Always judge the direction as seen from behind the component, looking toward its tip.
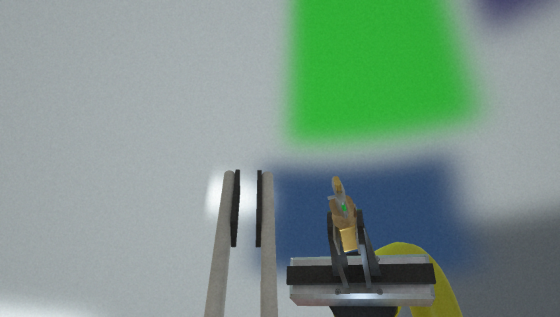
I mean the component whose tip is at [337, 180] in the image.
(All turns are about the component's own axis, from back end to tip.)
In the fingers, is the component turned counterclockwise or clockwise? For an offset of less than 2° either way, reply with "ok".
clockwise
